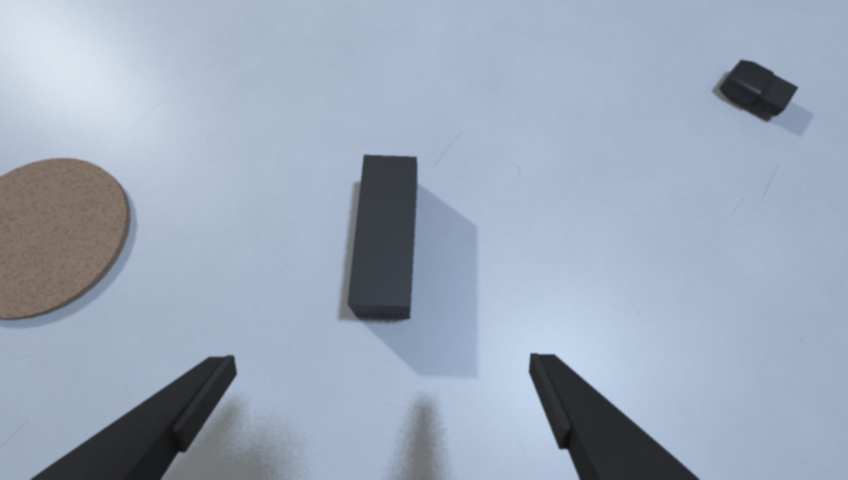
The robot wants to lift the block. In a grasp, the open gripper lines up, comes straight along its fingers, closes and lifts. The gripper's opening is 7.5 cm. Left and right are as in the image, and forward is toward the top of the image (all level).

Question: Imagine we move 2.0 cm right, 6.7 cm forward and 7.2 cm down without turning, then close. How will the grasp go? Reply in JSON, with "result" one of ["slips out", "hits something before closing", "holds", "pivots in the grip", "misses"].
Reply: {"result": "hits something before closing"}

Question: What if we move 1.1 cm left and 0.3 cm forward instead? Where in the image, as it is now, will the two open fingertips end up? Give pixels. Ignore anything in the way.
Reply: [194, 353] and [484, 351]

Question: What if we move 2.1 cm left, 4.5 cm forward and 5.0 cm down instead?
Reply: [250, 261] and [437, 259]
